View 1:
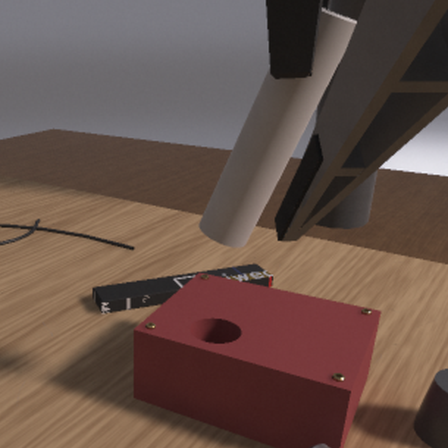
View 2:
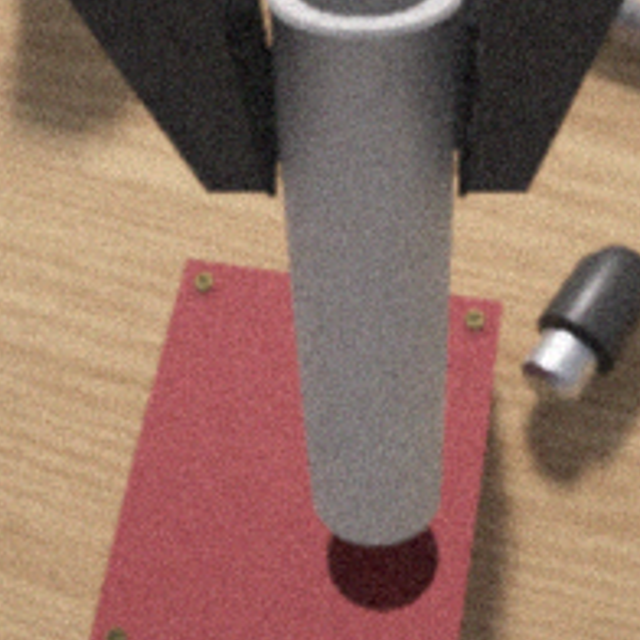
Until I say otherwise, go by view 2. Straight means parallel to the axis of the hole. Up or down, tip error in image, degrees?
Down 21°
